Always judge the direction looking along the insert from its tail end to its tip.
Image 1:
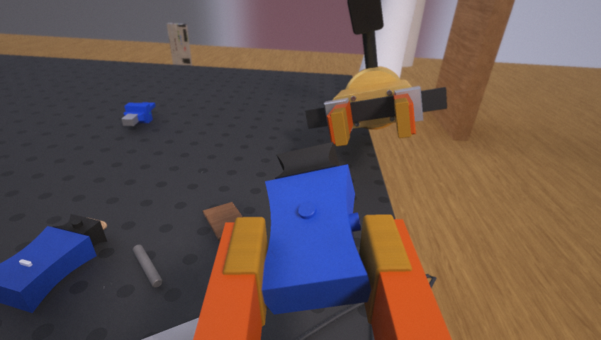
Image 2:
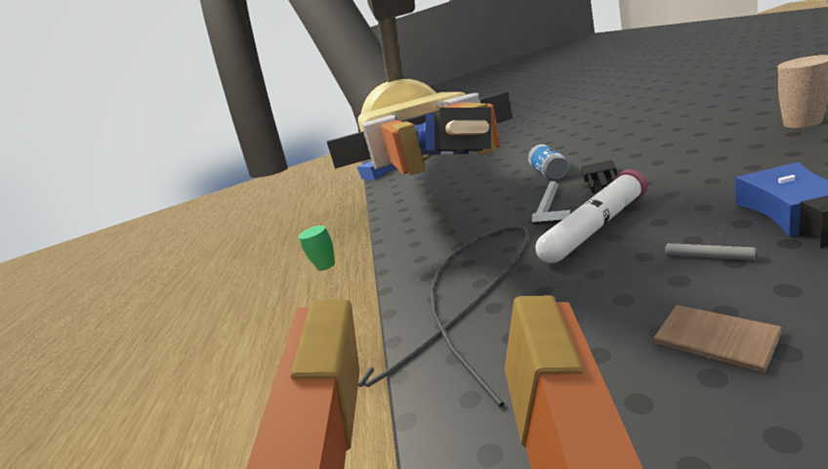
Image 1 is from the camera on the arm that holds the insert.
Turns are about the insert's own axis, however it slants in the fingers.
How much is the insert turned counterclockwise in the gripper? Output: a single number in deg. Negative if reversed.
15
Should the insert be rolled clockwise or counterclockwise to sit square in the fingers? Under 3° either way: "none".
Clockwise
